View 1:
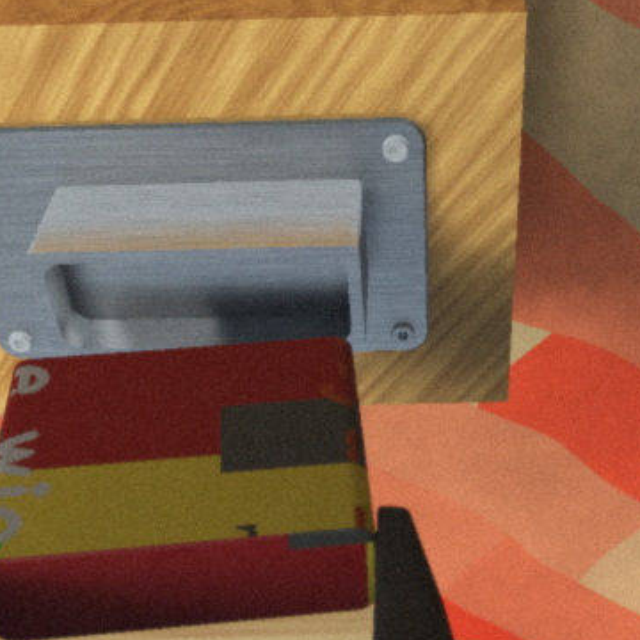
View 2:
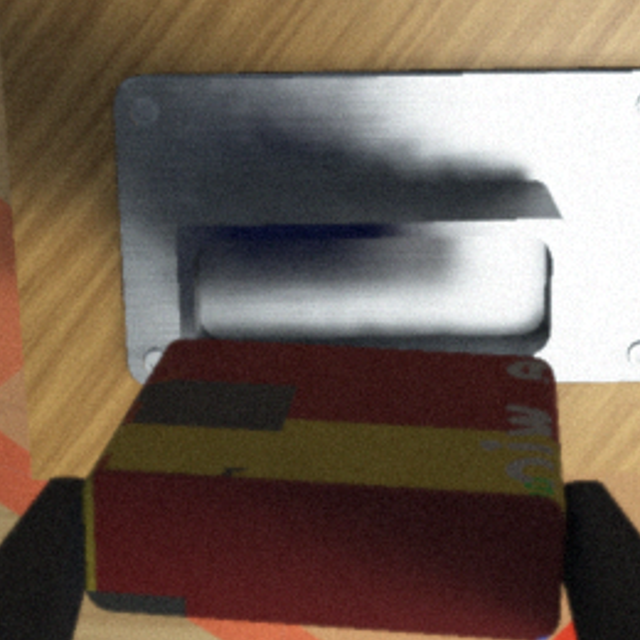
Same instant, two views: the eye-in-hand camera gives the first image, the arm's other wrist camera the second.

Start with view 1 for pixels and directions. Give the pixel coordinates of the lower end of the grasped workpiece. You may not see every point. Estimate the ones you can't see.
(190, 388)
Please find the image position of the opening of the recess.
(201, 305)
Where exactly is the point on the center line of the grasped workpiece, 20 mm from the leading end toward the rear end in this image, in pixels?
(186, 480)
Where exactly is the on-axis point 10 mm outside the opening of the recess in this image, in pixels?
(193, 340)
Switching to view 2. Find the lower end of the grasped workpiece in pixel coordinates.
(356, 406)
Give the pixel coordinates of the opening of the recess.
(373, 299)
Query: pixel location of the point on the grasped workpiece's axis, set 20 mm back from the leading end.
(339, 474)
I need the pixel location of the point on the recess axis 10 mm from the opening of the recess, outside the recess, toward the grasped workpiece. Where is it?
(375, 323)
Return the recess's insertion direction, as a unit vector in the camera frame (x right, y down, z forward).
[-0.01, -0.26, 0.97]
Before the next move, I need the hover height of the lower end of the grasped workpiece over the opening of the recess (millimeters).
28.0
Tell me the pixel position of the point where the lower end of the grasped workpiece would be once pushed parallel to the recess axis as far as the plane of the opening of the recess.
(354, 329)
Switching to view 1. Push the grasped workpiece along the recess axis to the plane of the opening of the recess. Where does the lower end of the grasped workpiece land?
(213, 283)
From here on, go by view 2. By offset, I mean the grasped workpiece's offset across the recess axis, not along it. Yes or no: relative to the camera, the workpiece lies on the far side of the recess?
Yes
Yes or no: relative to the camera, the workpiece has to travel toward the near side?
Yes
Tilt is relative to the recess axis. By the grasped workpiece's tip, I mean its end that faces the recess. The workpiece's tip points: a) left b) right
b
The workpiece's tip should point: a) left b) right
a
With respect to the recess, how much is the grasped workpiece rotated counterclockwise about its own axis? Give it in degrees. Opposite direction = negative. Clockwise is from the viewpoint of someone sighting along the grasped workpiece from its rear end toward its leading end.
-1.5
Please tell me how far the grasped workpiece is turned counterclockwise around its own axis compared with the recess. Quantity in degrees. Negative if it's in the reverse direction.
-1.5
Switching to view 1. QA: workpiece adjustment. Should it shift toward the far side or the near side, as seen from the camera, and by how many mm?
Far side, 5.3 mm
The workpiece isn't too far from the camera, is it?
No, it isn't.
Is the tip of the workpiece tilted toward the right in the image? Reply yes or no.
no
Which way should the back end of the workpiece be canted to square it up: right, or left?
It should be canted left.
